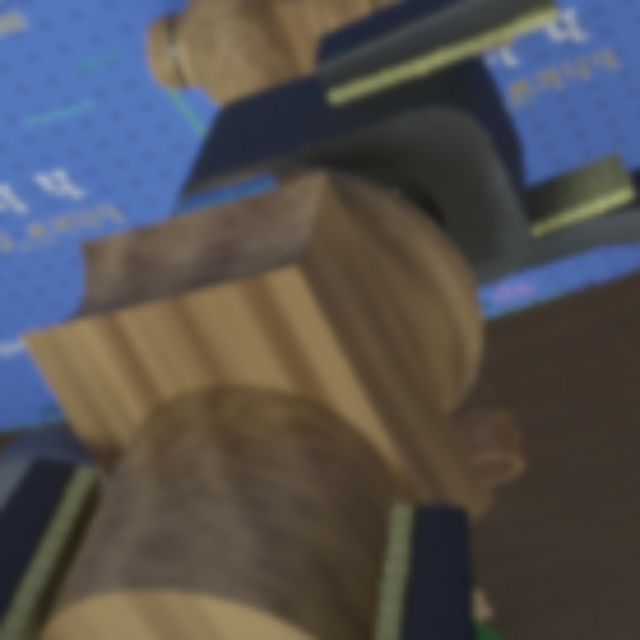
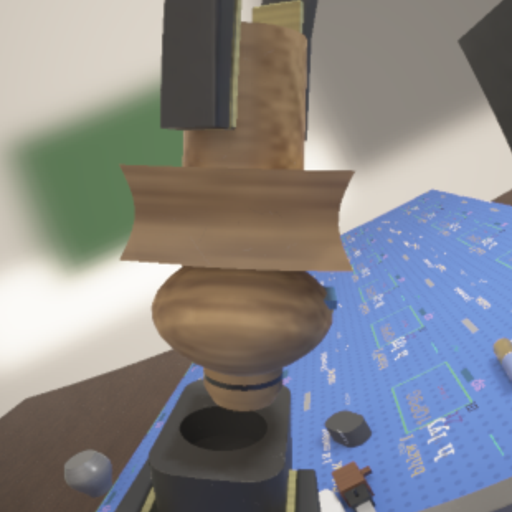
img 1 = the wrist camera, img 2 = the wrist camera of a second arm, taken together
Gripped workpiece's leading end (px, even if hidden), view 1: (331, 235)
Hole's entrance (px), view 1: (369, 232)
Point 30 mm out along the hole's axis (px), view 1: (353, 349)
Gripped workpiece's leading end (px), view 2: (243, 396)
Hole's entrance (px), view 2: (223, 426)
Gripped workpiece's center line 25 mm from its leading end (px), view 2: (242, 299)
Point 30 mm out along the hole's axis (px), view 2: (216, 314)
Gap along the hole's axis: 7.6 mm
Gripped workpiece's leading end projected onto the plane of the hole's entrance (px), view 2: (245, 422)
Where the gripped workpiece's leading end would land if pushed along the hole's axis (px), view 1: (336, 210)
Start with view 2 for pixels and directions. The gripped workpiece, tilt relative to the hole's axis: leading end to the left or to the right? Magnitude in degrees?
1° left
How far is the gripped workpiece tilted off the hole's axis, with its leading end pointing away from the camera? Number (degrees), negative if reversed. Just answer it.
-2
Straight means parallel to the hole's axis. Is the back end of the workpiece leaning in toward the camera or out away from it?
away
